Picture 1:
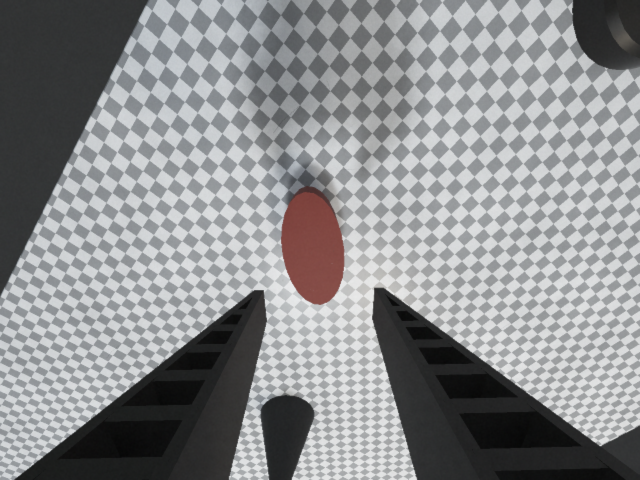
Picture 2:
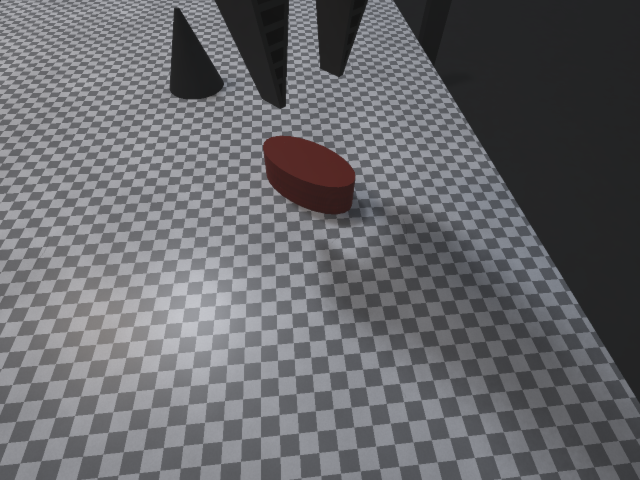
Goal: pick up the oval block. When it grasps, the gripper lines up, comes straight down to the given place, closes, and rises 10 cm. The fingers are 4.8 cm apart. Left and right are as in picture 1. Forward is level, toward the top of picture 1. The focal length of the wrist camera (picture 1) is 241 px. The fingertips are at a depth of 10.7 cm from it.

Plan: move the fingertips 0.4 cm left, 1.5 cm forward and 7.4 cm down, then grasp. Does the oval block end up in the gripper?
Yes

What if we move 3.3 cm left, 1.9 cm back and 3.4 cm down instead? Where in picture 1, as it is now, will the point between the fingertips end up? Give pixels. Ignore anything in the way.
[263, 297]

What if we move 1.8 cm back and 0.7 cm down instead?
[319, 327]

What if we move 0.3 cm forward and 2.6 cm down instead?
[318, 270]

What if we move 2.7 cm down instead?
[318, 276]
